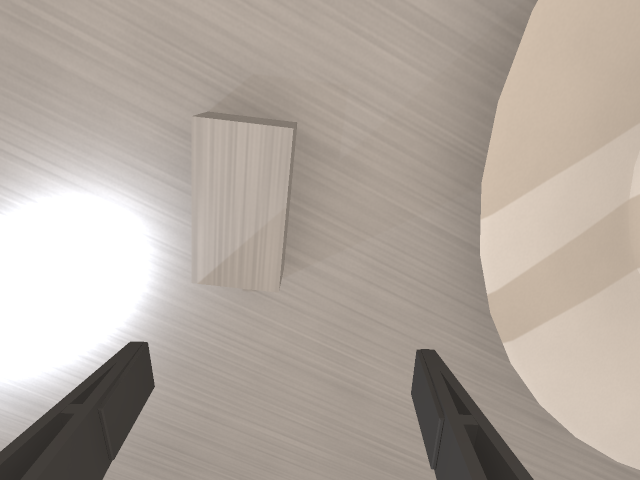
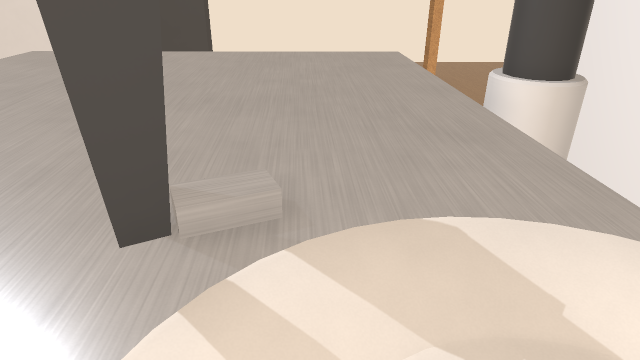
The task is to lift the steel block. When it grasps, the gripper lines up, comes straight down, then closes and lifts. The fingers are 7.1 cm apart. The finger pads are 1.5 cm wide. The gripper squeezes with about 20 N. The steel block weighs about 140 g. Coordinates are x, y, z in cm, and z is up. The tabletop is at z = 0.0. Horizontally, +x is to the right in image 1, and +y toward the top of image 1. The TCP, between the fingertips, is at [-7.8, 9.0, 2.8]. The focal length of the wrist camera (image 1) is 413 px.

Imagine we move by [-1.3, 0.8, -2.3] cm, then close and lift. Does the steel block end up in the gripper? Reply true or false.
false

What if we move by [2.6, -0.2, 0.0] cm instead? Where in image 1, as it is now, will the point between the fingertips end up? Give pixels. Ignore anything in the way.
[376, 376]
